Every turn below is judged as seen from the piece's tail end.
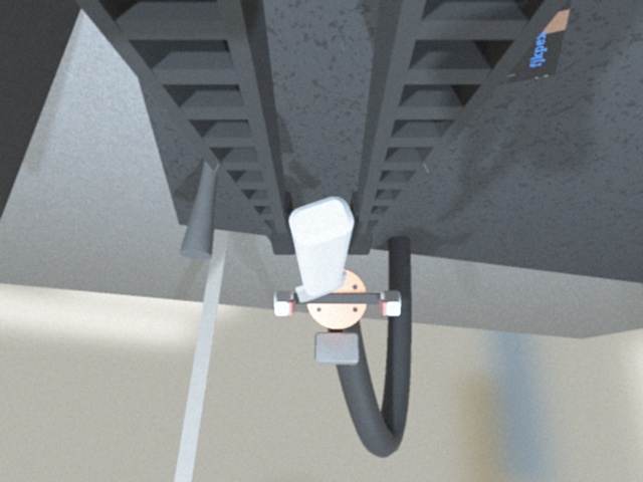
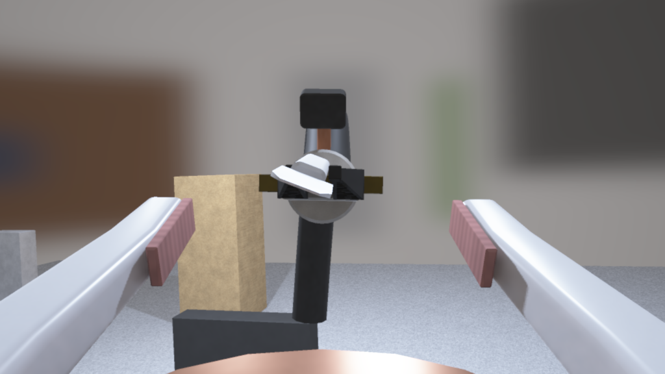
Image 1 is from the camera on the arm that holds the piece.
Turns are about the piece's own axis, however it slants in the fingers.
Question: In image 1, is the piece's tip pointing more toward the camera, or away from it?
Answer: away
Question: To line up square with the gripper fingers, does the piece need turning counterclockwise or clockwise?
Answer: clockwise
